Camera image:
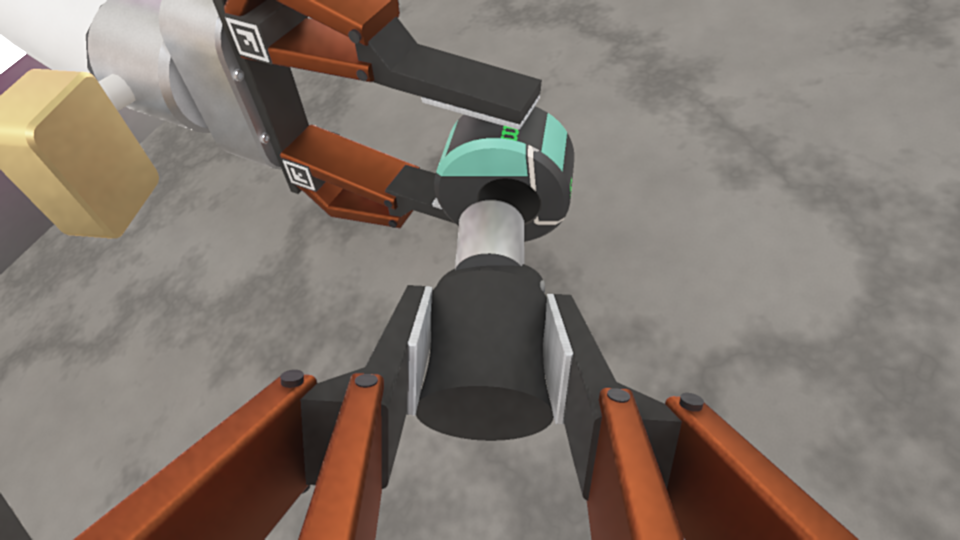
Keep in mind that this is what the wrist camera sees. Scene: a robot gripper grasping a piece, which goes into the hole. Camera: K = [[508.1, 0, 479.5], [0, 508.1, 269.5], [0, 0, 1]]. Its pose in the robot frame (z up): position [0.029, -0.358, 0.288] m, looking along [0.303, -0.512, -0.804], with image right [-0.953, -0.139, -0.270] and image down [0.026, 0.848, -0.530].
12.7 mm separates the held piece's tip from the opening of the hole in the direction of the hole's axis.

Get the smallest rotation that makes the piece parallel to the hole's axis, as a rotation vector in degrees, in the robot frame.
[3, 1, -7]

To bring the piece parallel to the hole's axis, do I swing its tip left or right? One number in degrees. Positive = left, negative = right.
-8

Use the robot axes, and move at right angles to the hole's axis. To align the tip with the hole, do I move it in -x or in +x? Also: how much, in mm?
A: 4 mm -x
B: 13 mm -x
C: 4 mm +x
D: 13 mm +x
A

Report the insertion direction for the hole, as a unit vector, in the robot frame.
[0.00, -0.99, -0.14]

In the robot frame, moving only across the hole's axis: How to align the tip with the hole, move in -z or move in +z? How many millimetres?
2 mm -z

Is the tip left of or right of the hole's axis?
Left
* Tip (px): (491, 222)
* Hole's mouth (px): (508, 203)
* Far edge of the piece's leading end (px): (487, 242)
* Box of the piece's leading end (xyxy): [461, 200, 522, 242]
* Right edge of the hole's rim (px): (539, 210)
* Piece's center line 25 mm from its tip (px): (489, 275)
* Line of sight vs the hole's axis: 44 degrees
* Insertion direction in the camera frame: [0.18, -0.76, 0.62]
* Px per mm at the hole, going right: 2.5
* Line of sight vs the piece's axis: 47 degrees
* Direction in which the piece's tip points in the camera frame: [0.04, -0.79, 0.62]
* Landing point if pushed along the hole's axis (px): (496, 199)
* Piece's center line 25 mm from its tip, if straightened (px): (479, 273)
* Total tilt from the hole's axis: 8 degrees
